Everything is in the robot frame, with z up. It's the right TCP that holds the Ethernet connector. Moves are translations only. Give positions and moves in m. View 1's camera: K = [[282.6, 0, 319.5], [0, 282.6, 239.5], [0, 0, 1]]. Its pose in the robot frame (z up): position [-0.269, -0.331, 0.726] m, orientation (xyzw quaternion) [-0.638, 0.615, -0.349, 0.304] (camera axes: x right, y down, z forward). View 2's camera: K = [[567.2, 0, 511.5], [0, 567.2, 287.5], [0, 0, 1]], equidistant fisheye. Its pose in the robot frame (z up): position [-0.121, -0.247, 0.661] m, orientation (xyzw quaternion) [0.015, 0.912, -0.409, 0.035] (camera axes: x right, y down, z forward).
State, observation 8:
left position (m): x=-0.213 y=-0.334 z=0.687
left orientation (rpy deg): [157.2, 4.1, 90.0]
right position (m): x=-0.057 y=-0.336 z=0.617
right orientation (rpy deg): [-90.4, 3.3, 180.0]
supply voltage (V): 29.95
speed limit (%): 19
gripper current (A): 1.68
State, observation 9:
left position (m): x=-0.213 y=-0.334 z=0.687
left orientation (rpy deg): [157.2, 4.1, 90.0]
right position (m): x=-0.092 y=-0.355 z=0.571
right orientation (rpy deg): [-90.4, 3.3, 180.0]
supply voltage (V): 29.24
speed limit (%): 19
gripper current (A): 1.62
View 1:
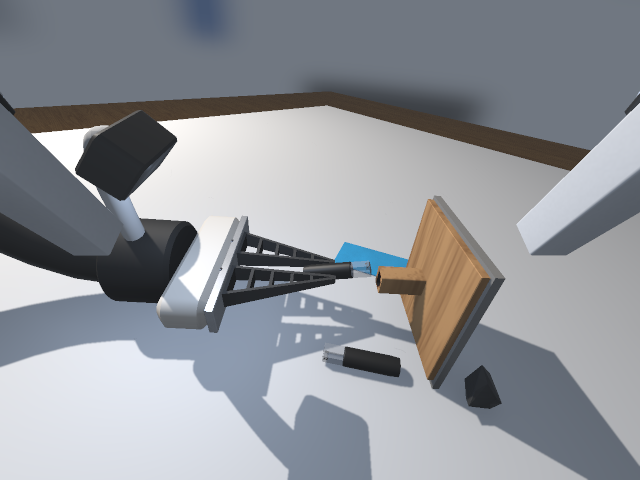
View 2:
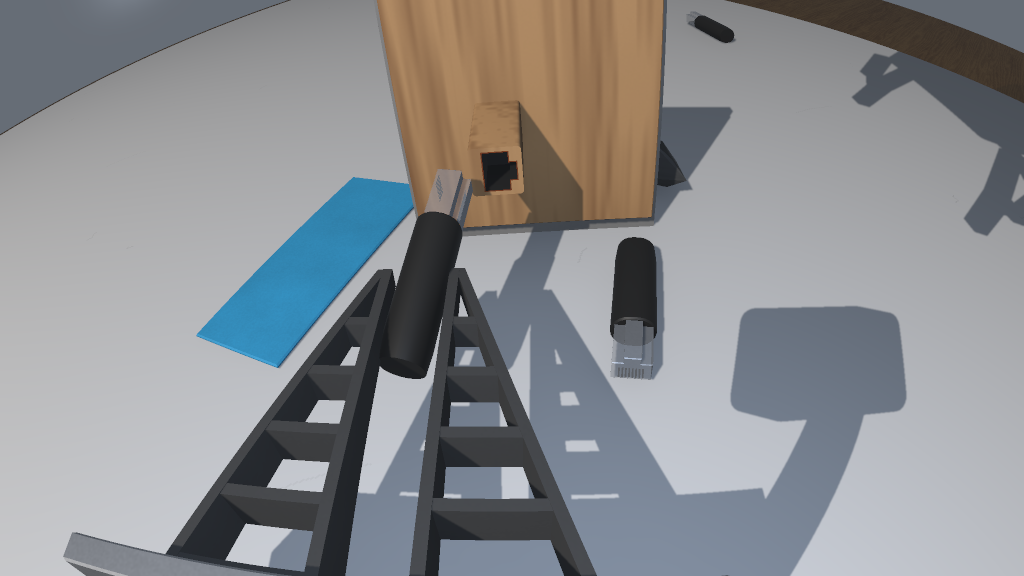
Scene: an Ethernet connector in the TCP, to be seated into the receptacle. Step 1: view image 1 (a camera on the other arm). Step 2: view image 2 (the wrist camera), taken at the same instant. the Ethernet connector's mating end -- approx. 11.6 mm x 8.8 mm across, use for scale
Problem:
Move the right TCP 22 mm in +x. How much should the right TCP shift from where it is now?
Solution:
x=0.022 y=0.000 z=0.000
